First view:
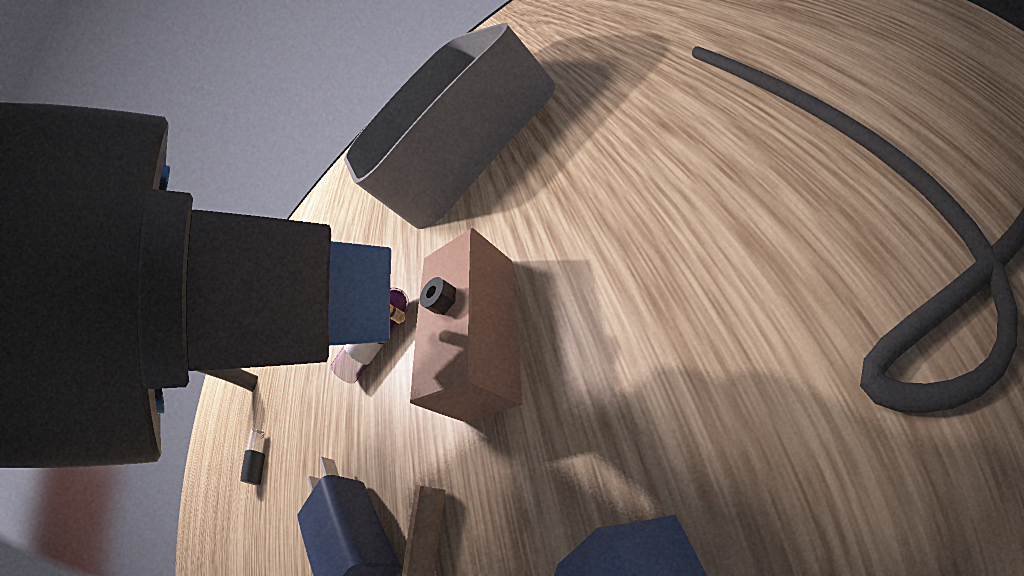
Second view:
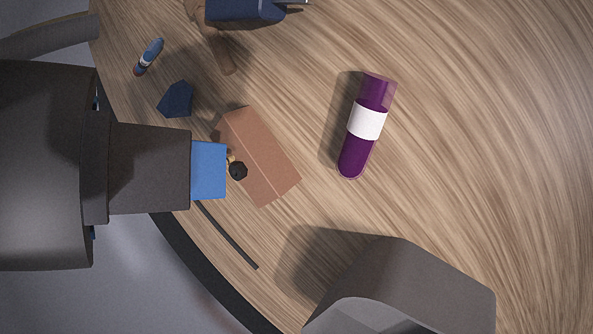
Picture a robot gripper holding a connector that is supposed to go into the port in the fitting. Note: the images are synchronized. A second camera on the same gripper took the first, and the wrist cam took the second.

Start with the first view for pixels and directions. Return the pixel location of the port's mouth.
[431, 291]
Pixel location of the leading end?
[402, 318]
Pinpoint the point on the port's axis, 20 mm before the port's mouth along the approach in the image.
[376, 257]
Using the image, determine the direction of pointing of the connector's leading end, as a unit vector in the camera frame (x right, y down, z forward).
[0.56, 0.47, 0.68]
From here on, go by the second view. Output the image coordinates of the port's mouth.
[234, 172]
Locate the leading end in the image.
[233, 157]
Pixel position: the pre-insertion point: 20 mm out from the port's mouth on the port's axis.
[206, 190]
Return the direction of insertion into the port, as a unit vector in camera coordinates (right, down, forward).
[0.55, -0.42, 0.73]
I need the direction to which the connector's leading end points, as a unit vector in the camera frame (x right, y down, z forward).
[0.58, -0.44, 0.69]
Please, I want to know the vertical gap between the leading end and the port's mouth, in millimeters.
1.7 mm
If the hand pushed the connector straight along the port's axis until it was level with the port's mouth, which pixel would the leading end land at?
[235, 155]
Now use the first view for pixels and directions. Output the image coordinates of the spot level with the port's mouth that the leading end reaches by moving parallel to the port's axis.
[406, 321]
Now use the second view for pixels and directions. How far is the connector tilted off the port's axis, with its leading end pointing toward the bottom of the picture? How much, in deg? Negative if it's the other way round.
-1
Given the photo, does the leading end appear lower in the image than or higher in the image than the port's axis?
higher
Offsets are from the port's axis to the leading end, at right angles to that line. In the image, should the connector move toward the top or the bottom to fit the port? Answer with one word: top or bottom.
bottom
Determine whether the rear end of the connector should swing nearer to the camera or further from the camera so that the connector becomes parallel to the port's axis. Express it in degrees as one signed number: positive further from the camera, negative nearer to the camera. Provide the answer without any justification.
-3
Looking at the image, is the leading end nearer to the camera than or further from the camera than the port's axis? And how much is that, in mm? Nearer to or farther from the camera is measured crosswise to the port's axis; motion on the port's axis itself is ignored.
nearer, 8.9 mm
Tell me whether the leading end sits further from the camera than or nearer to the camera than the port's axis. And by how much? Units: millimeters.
nearer, 8.9 mm
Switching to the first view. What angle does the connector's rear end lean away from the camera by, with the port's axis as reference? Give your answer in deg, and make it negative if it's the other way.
-2
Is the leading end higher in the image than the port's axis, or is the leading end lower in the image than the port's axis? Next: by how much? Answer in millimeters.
lower, 11.0 mm
